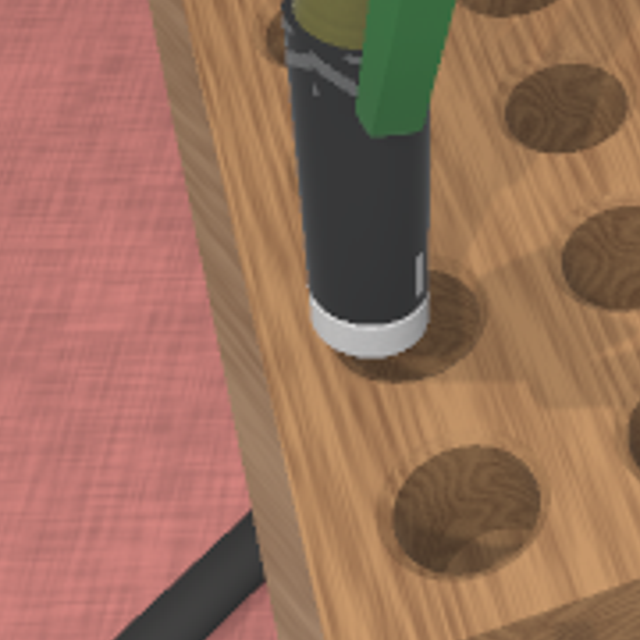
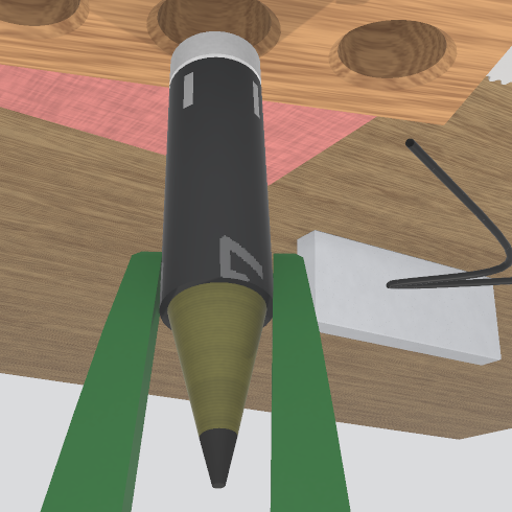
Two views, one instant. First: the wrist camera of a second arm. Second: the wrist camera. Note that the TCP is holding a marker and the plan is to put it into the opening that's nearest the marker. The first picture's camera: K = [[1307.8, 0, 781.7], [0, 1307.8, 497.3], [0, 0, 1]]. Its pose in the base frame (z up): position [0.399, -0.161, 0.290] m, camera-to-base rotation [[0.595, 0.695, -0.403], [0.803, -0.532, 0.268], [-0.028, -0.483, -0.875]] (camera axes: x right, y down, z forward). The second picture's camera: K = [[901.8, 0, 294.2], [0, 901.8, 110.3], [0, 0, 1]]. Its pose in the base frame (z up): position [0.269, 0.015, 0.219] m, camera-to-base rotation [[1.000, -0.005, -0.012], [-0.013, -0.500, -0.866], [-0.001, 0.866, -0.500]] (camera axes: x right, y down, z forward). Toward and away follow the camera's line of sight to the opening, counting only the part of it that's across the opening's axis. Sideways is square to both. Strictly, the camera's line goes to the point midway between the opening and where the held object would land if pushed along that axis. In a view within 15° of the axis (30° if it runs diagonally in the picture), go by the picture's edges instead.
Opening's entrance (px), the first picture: [408, 316]
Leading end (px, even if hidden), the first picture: [370, 318]
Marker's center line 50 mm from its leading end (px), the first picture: [360, 72]
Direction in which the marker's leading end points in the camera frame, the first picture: [-0.22, 0.55, 0.80]
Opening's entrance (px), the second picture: [214, 29]
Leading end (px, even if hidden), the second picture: [215, 62]
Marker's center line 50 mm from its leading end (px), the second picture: [217, 260]
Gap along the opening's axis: 4.2 mm
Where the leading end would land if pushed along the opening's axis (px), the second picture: [216, 45]
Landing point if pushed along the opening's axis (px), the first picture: [378, 333]
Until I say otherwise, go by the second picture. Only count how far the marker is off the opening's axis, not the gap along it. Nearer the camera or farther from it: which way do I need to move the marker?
Nearer the camera.
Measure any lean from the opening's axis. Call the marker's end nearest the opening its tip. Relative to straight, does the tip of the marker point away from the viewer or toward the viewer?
away
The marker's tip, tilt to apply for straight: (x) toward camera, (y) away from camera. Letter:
x
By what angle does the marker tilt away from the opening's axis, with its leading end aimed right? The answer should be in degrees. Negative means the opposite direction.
-2
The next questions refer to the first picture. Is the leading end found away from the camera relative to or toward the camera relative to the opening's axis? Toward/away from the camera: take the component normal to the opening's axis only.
Toward
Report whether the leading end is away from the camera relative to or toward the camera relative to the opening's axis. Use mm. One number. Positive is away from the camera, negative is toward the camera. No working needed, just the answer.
-0.8
